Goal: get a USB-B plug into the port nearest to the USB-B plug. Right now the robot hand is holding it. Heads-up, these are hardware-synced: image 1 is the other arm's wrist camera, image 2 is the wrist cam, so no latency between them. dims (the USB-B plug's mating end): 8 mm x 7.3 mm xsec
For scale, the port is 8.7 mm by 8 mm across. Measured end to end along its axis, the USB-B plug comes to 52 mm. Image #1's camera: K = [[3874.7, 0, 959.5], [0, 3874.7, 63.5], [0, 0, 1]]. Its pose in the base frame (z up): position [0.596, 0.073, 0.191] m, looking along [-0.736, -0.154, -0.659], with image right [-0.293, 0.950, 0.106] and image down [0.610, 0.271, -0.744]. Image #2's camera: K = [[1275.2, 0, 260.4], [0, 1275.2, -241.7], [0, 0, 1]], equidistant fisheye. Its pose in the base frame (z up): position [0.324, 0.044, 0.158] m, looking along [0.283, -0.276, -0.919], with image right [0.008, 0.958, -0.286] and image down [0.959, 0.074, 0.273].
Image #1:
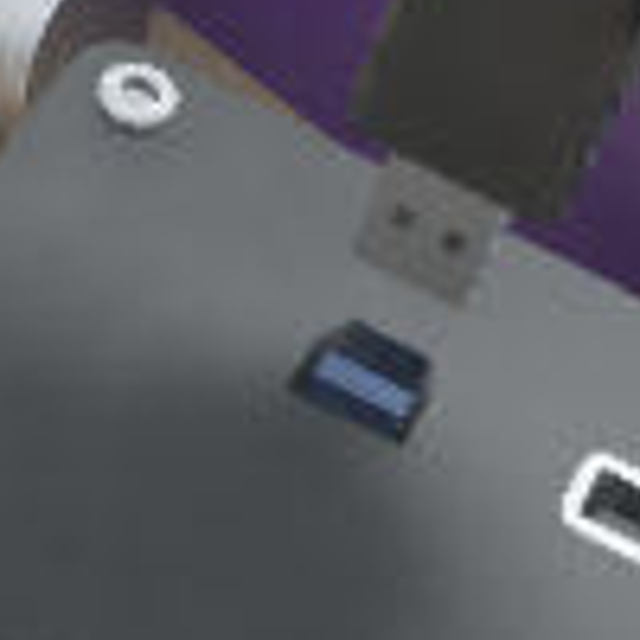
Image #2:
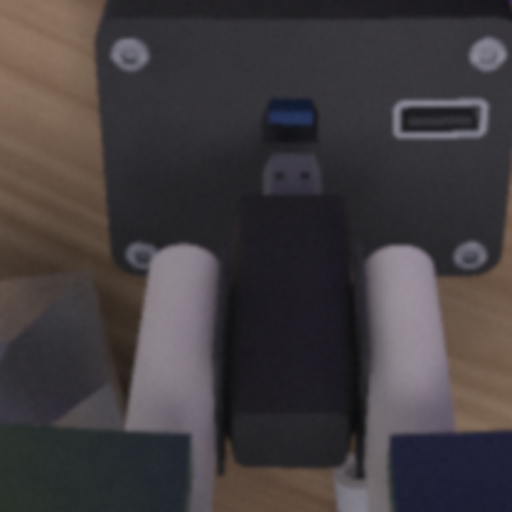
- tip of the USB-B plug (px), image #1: [427, 248]
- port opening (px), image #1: [368, 377]
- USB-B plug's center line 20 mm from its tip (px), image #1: [511, 46]
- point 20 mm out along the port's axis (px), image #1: [446, 190]
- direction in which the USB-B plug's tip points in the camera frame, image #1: [-0.35, 0.65, 0.68]
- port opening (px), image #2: [290, 120]
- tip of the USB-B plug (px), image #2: [292, 173]
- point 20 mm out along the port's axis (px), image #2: [290, 198]
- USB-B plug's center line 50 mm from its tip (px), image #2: [290, 429]
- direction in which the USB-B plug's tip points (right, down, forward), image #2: [0.02, -0.28, 0.96]
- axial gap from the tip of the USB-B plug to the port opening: 14.2 mm
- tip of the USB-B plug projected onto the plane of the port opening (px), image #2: [292, 119]
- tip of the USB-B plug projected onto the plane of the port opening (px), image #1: [372, 378]
